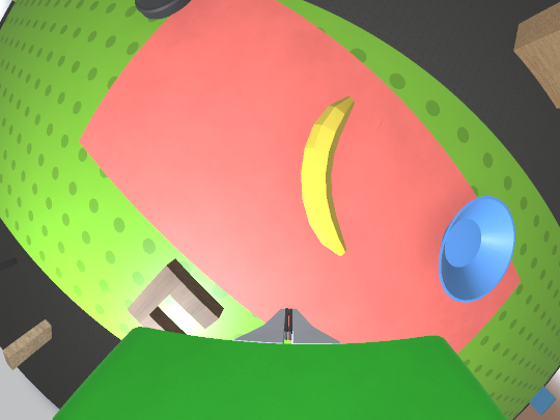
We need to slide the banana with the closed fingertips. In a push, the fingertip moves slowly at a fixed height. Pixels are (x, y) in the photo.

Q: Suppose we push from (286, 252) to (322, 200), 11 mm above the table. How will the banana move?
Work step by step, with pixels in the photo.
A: In the photo, it goes mostly up.
The center of mass is at (324, 174).
The push's line passes right of the center of mass.
Pushing up, right of the center of mass, turns it counterclockwise.
Answer: It slides, and turns counterclockwise by about 15° (seen from above).
